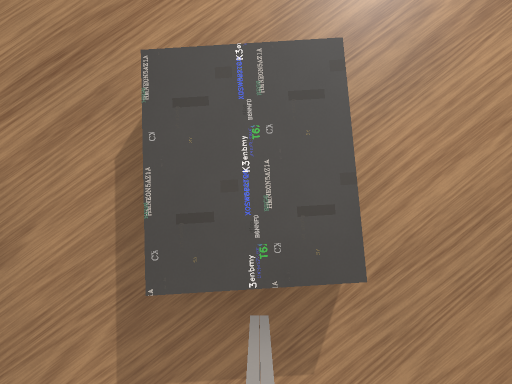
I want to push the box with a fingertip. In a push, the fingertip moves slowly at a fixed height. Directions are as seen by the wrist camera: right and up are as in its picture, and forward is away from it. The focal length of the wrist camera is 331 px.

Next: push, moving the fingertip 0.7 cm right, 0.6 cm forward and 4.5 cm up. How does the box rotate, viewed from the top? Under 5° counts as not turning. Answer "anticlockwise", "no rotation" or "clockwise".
anticlockwise
